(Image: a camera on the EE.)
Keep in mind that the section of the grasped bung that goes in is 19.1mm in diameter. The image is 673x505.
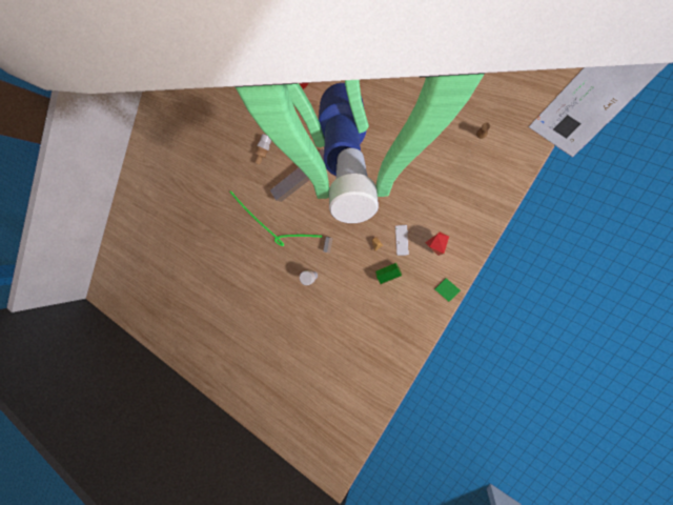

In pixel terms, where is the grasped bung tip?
(350, 159)

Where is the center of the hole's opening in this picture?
(342, 160)

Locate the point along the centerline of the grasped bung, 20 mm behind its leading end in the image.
(352, 183)

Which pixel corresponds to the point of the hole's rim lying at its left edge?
(326, 161)

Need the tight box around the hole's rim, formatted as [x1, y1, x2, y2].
[326, 145, 358, 174]

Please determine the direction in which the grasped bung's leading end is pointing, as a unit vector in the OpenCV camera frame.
[-0.02, -0.87, 0.49]

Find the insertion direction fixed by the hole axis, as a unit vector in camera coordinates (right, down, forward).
[0.00, -0.76, 0.65]

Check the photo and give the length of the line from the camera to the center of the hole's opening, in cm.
17.7 cm

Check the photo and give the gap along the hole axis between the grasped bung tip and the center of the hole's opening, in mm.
3

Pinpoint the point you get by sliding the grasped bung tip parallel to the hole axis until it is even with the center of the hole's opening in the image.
(350, 156)

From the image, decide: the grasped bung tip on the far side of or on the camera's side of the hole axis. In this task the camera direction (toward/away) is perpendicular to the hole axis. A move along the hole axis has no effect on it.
Camera's side

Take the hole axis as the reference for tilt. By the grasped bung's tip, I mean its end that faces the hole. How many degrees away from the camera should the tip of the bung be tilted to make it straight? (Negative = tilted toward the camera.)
11°

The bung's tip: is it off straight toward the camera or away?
Toward, by 11°.

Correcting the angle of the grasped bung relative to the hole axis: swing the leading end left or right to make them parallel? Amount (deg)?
0°
